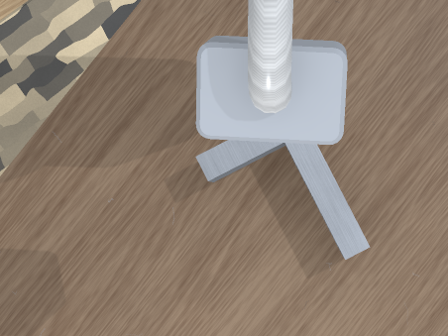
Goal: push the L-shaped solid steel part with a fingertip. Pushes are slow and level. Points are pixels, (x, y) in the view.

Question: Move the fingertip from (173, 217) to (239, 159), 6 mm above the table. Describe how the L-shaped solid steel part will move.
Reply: It slides, and turns clockwise by about 20° (seen from above).
